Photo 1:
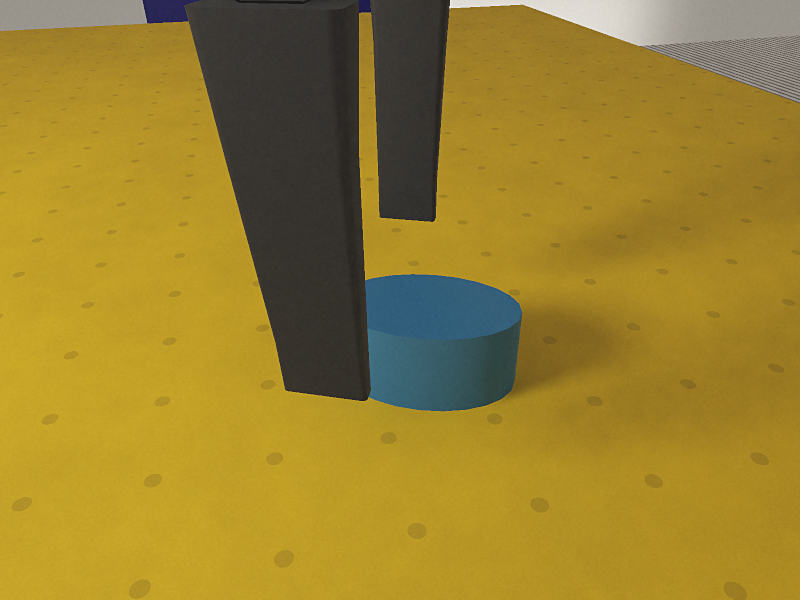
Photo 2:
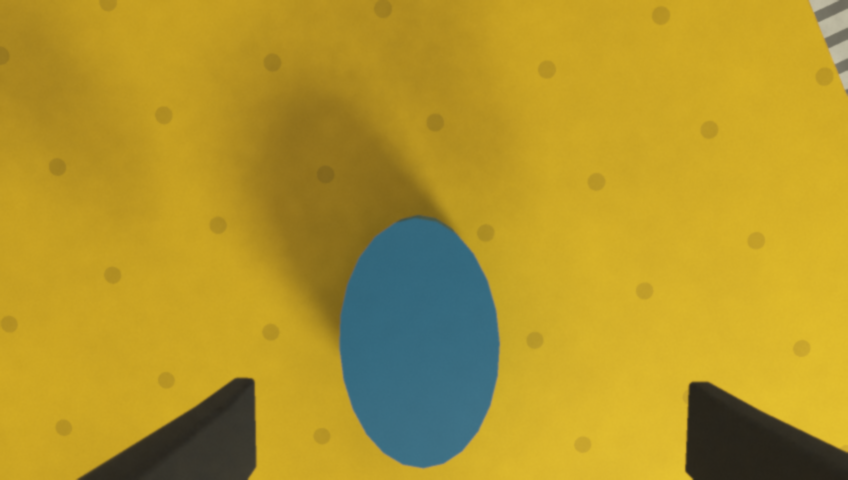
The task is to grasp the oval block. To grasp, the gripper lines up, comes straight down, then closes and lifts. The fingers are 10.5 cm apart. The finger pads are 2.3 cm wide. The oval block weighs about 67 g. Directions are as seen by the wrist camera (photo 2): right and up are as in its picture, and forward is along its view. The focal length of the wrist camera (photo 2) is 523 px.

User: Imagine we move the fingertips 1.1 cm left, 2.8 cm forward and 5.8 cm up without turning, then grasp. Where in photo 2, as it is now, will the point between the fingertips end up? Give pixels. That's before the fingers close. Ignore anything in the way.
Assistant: (426, 199)

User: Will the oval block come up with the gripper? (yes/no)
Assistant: no

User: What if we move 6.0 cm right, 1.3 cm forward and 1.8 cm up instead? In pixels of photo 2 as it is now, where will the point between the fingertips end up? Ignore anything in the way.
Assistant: (690, 343)

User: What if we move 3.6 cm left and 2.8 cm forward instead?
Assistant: (339, 393)

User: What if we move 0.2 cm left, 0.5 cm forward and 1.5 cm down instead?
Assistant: (459, 479)
